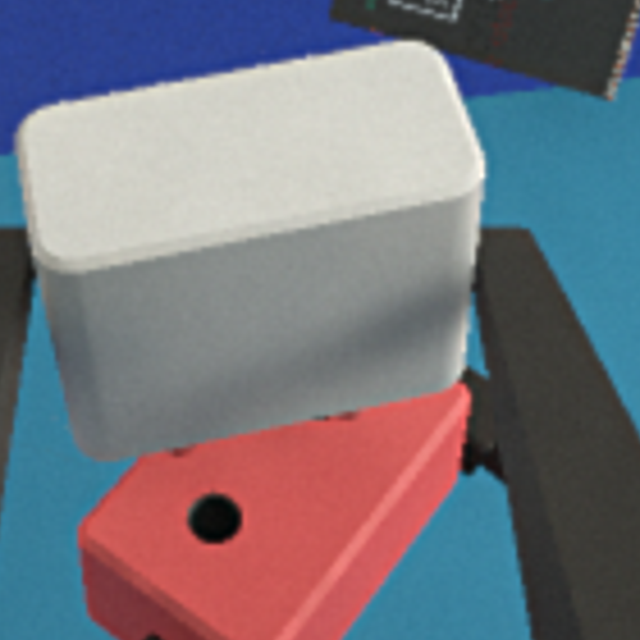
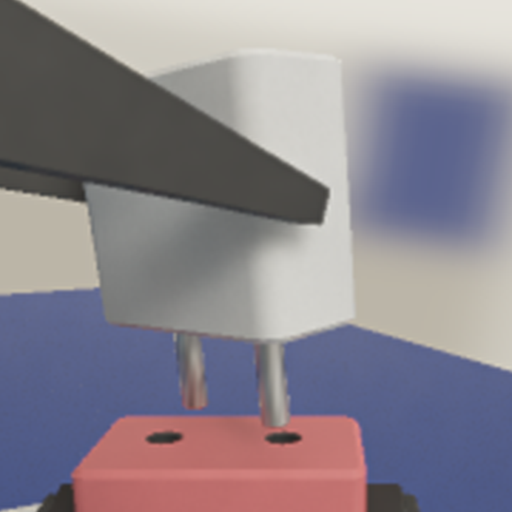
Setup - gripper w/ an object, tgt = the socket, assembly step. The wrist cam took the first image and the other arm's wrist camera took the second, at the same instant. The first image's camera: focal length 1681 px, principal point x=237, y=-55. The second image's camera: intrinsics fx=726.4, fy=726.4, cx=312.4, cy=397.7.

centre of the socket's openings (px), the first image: x=266, y=456
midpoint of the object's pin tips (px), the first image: x=262, y=423
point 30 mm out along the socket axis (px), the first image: x=269, y=293
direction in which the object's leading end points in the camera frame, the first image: [0.04, 0.70, 0.71]
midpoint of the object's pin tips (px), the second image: x=233, y=415
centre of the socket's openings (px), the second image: x=223, y=437
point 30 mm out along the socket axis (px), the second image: x=216, y=246
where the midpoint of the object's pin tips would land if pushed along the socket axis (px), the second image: x=234, y=434
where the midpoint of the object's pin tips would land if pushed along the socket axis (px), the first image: x=262, y=438

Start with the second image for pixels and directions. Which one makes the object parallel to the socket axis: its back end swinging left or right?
right

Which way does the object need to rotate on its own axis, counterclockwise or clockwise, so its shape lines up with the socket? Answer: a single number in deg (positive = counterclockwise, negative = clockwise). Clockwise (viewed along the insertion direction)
41

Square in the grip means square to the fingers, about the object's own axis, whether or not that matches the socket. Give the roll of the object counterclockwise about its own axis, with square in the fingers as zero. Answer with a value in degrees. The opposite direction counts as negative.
12

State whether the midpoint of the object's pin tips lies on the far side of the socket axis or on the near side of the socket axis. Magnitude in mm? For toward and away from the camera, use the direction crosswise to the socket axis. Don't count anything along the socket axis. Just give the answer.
far side, 1.4 mm
